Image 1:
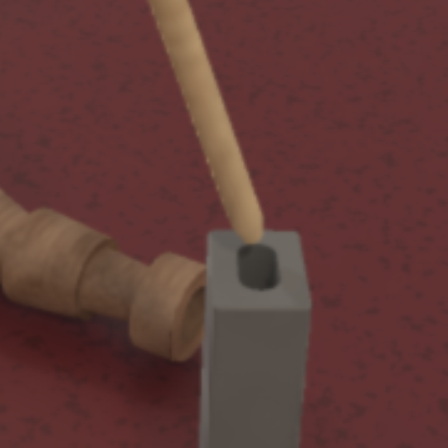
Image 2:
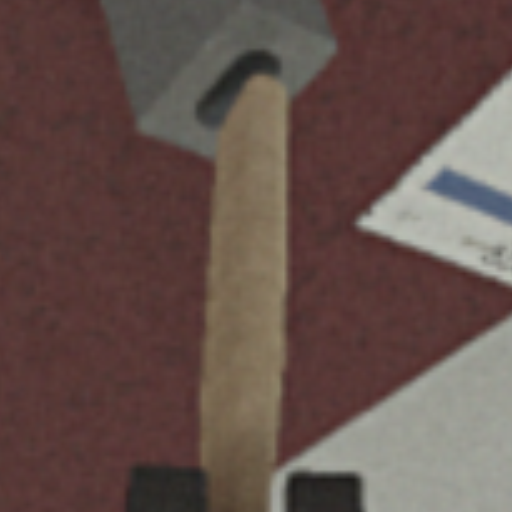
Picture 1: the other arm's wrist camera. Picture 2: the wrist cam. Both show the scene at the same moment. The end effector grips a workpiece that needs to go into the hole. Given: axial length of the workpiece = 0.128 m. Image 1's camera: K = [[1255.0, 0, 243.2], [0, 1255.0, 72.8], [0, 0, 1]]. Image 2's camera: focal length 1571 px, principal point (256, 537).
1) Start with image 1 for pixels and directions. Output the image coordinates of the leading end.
(250, 232)
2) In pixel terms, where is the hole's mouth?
(258, 266)
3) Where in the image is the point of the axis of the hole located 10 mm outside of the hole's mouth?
(261, 211)
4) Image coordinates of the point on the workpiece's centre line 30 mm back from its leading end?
(190, 65)
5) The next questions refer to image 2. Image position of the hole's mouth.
(237, 90)
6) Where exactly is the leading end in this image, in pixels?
(253, 98)
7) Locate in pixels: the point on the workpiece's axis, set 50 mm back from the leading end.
(240, 416)
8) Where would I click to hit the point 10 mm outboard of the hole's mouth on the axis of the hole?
(259, 154)
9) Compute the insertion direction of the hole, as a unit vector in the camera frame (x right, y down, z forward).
[-0.24, -0.85, 0.47]
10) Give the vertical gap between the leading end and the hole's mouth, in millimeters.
4.4 mm
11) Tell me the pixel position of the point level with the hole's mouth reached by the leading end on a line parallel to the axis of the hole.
(243, 70)
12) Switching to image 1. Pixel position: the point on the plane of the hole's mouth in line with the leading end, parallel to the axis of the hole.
(248, 256)
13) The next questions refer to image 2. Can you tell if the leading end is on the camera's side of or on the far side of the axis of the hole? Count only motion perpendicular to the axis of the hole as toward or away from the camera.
camera's side
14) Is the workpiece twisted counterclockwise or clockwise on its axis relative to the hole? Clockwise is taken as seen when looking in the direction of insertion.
counterclockwise
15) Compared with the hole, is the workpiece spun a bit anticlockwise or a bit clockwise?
anticlockwise
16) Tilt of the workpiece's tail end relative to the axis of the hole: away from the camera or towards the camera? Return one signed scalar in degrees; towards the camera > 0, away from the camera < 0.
16
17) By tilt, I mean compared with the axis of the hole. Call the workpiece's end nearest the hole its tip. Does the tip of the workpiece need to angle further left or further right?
Further left
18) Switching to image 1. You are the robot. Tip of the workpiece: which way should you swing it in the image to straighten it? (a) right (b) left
b
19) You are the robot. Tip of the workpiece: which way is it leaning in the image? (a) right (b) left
a
